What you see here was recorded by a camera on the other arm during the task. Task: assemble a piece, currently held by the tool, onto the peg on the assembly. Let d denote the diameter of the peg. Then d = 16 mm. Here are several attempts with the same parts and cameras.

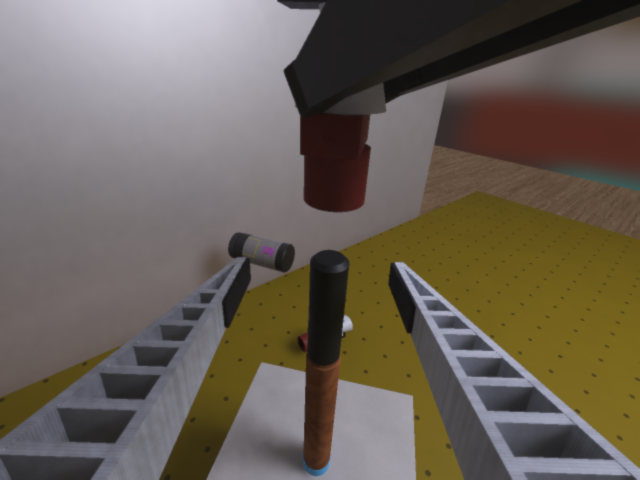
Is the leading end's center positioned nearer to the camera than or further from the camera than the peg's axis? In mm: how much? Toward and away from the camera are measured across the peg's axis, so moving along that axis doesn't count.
0.0 mm
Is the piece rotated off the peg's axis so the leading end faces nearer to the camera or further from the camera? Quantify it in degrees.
0°
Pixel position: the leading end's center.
(333, 200)
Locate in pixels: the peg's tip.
(330, 257)
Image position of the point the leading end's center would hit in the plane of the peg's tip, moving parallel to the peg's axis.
(330, 257)

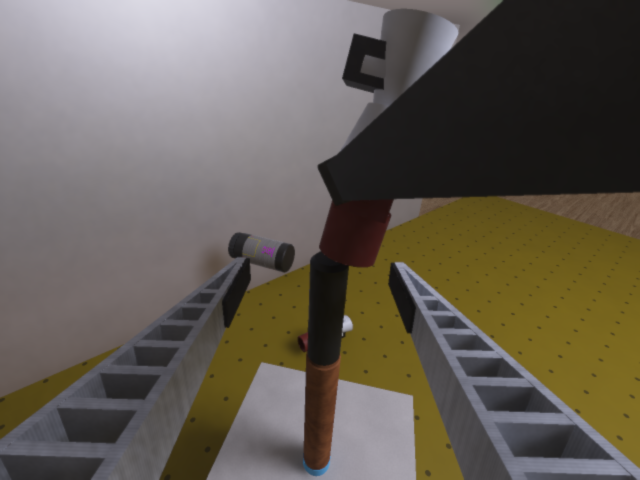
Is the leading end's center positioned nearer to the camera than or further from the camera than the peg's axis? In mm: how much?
4.1 mm nearer
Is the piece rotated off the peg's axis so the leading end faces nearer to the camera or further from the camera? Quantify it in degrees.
11° nearer
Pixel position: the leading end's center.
(346, 254)
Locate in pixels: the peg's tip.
(330, 257)
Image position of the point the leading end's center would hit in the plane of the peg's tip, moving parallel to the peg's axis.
(345, 264)

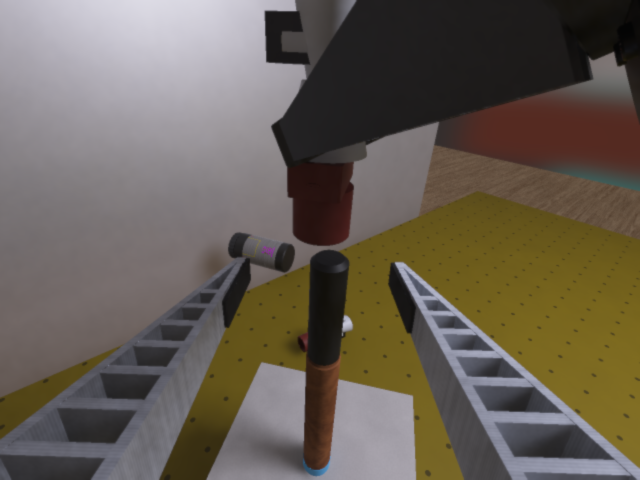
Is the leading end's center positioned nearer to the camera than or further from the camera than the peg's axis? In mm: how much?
1.6 mm further
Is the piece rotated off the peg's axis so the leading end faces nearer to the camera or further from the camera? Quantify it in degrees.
1° nearer
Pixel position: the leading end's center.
(320, 232)
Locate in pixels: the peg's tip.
(330, 257)
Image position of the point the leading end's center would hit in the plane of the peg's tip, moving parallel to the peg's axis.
(319, 254)

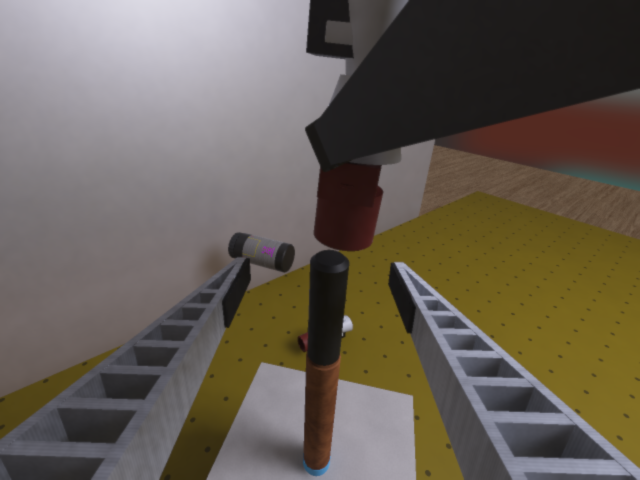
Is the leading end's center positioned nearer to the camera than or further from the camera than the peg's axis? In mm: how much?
3.8 mm nearer
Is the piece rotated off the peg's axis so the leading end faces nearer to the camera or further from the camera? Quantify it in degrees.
1° nearer
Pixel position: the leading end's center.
(342, 236)
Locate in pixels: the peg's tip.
(330, 257)
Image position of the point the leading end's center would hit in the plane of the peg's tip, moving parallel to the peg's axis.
(340, 263)

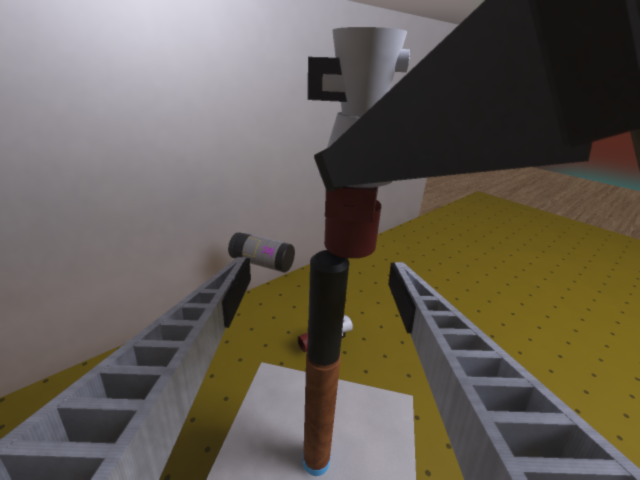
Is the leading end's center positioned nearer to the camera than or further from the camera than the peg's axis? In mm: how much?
10.8 mm further
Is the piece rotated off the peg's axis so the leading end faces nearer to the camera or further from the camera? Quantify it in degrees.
0°
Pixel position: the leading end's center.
(349, 245)
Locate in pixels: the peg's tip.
(330, 257)
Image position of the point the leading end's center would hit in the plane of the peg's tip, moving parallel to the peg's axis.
(349, 245)
